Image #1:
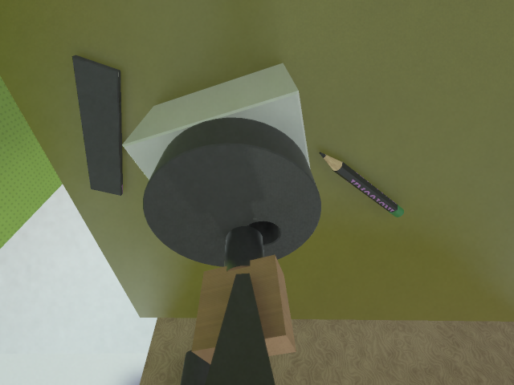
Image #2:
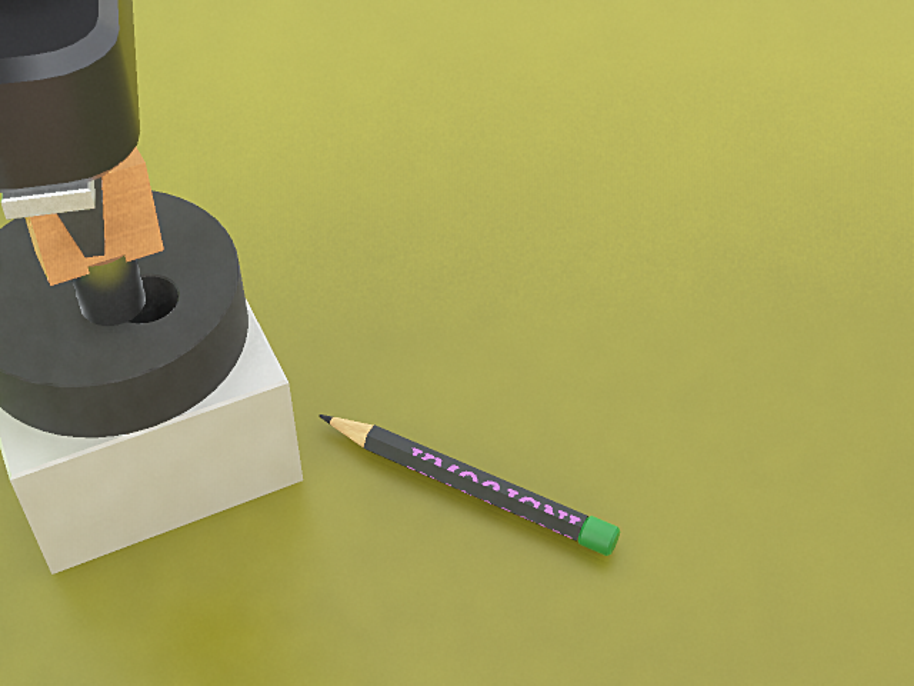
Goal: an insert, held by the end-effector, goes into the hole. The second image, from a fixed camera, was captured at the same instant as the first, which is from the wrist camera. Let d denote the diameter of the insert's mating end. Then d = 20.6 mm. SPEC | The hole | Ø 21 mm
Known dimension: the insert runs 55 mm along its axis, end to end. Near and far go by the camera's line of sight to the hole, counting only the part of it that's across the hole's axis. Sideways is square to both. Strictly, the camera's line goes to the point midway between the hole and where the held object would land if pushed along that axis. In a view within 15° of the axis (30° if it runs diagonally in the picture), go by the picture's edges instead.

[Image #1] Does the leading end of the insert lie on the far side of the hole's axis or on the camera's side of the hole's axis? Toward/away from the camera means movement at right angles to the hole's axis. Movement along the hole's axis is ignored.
Far side
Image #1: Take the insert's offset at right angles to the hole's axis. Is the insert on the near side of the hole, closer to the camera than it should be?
No
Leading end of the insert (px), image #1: (244, 238)
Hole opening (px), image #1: (261, 234)
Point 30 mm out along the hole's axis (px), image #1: (265, 285)
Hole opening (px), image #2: (145, 298)
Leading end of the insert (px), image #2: (113, 304)
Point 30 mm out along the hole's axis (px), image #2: (127, 230)
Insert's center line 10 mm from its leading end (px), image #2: (107, 281)
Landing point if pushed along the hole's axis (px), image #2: (114, 306)
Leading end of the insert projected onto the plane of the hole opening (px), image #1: (244, 237)
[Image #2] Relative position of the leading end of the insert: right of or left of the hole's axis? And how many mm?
10.1 mm left
